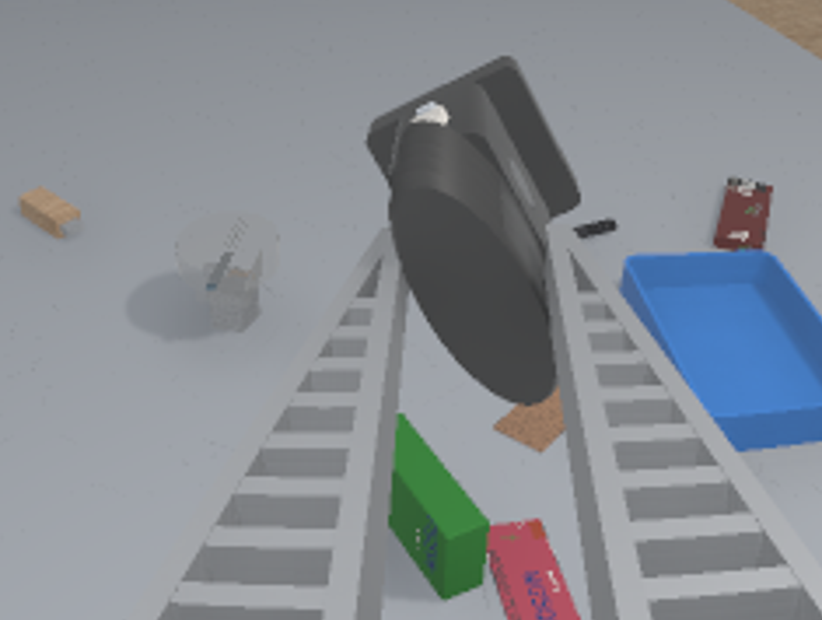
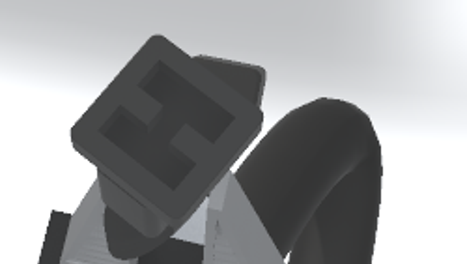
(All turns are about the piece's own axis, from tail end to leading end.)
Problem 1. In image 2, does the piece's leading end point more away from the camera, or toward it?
toward
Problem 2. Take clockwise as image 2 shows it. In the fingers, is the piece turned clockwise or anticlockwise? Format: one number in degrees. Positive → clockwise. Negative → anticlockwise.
26
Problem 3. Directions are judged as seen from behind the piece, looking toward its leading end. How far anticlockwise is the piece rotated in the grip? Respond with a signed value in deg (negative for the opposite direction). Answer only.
26
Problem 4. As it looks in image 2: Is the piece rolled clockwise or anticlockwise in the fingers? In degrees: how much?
clockwise, 26°
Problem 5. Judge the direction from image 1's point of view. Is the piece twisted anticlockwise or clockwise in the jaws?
anticlockwise
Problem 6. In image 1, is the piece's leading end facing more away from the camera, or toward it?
away
